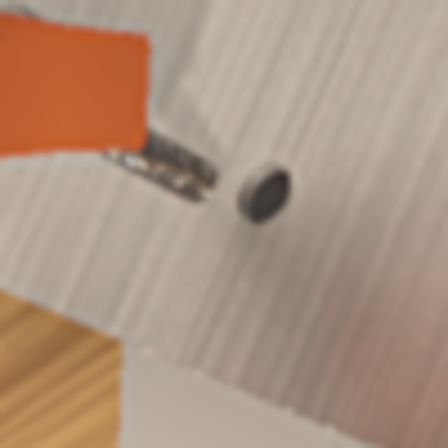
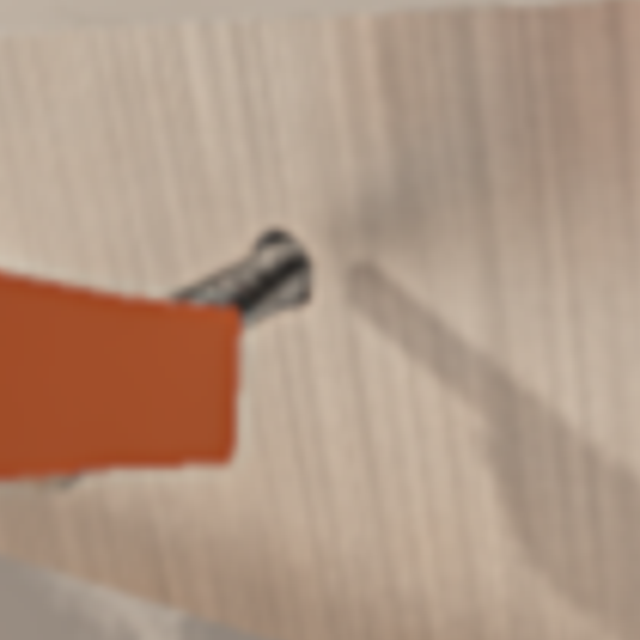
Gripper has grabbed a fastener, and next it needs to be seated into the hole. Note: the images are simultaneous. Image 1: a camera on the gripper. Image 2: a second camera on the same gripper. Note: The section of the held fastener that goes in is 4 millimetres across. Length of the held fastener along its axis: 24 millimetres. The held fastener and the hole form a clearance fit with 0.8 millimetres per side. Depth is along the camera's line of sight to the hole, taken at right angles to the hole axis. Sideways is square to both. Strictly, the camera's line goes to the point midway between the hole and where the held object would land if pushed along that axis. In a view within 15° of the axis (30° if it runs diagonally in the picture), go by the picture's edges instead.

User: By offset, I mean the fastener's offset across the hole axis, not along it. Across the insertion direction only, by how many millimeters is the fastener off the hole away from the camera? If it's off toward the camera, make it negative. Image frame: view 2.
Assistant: -4.2 mm
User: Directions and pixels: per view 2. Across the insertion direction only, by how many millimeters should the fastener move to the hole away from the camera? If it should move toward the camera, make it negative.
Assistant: +4.2 mm
